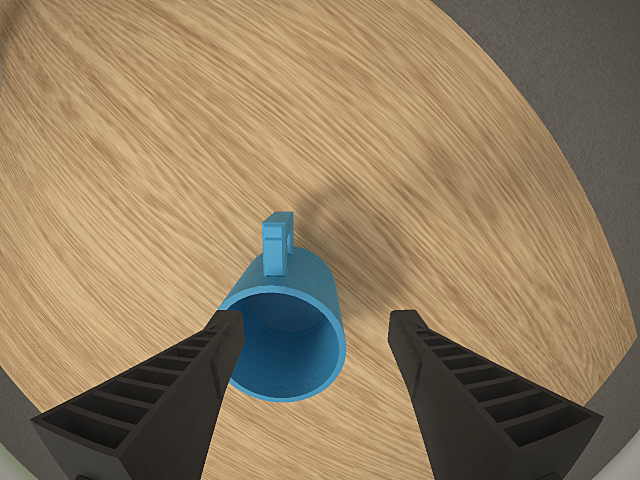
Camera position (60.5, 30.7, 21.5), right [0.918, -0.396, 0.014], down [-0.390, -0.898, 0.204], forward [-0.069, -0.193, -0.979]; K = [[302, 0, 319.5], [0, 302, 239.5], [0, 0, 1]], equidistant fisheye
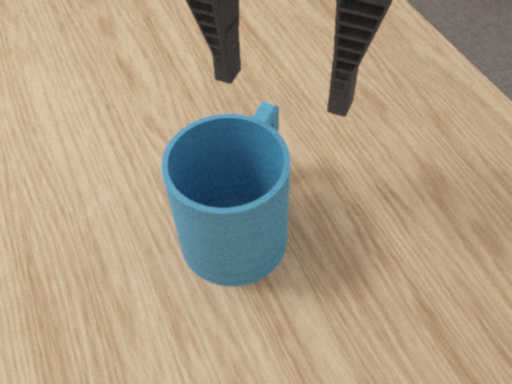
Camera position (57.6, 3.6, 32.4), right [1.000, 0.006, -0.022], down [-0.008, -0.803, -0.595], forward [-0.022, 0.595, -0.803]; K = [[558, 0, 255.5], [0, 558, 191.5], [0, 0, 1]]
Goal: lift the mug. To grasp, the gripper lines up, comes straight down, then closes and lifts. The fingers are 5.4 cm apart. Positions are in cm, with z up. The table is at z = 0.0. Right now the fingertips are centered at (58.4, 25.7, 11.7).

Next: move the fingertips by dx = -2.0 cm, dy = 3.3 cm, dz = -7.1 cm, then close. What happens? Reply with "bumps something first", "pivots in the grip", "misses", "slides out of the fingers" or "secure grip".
secure grip

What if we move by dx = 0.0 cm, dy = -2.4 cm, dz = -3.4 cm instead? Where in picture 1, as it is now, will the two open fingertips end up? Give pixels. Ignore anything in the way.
(281, 333) and (387, 331)

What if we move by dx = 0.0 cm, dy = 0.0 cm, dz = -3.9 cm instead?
(261, 290) and (370, 290)

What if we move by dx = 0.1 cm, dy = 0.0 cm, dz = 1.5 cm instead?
(236, 348) and (401, 347)

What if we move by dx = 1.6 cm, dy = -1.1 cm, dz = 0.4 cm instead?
(294, 343) and (437, 337)
